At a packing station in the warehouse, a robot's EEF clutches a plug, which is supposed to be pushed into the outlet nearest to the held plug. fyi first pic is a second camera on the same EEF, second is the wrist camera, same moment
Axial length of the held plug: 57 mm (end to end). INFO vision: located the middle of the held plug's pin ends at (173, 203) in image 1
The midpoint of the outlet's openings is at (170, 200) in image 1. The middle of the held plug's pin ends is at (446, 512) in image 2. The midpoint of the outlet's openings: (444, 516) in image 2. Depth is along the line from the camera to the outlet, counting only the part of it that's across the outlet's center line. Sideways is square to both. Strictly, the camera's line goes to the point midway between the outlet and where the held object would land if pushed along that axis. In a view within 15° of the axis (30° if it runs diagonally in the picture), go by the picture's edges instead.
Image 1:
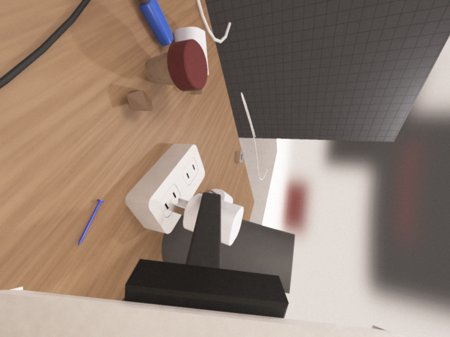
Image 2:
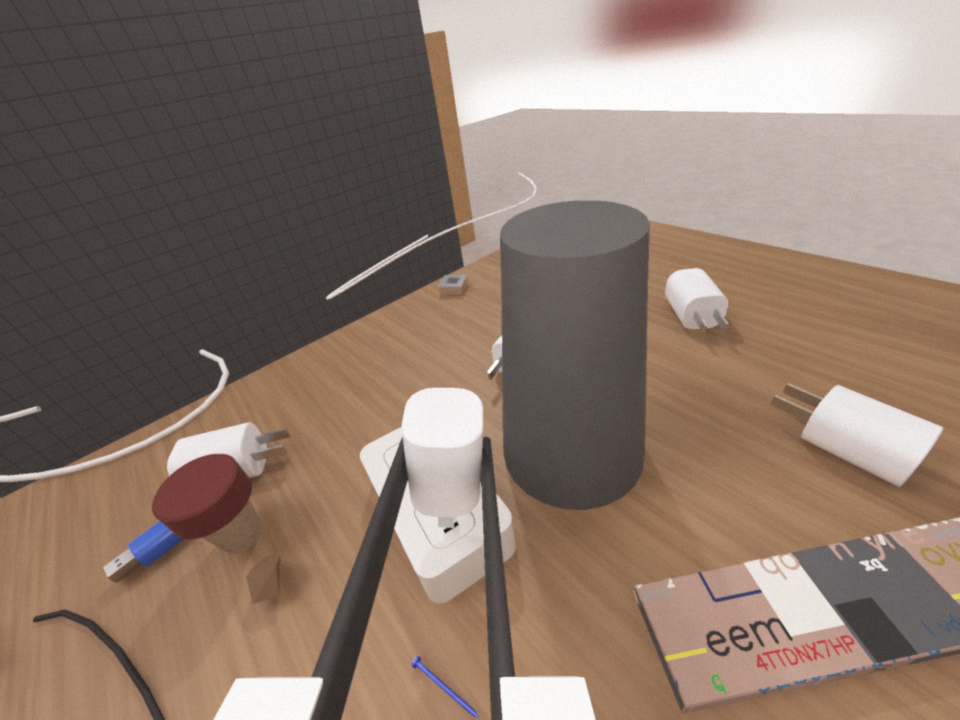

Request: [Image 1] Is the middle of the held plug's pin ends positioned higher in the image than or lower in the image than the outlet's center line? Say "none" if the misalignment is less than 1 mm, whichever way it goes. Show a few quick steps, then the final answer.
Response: Leading end at (173, 203), outlet at (170, 200)
Gap along the axis ≈ 3.7 mm
Pushed straight in, it lands at (170, 203)
Its miss has a component of 2.6 px down in the image
Scale that way ≈ 1.19 px/mm
Offset = 2.6 / 1.19 = 2.2 mm
Answer: Lower
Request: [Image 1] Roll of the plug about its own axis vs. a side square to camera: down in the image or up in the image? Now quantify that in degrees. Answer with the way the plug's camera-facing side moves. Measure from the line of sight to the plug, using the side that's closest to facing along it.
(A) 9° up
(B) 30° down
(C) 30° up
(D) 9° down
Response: B
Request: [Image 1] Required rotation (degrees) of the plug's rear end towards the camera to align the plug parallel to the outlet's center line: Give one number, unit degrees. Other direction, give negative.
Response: 5
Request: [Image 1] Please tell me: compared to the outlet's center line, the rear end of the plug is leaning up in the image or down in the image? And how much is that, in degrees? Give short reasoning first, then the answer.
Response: Leading end at (173, 203)
50 mm back along its center line: (228, 222)
If it were straight, that would be at (228, 213)
The difference has a component of 8.9 px down in the image
At about 1.35 px/mm, that's 8.9 / 1.35 = 6.6 mm
Its rear end leans asin(6.6 / 50) = 8° that way, so its leading end points up in the image
Answer: Down, 8°
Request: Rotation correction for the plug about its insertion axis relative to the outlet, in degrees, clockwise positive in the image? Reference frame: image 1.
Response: -31
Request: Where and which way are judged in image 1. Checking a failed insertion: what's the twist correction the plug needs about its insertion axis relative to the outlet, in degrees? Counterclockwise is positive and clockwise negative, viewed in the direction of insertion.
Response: 31°
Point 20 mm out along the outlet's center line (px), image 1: (190, 204)
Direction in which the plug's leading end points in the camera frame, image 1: [-0.92, -0.23, 0.31]
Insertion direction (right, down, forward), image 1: [-0.92, -0.08, 0.37]
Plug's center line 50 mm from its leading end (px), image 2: (444, 429)
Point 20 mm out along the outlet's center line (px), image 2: (434, 488)
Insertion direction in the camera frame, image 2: [0.13, 0.78, 0.62]
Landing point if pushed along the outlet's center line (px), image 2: (448, 517)
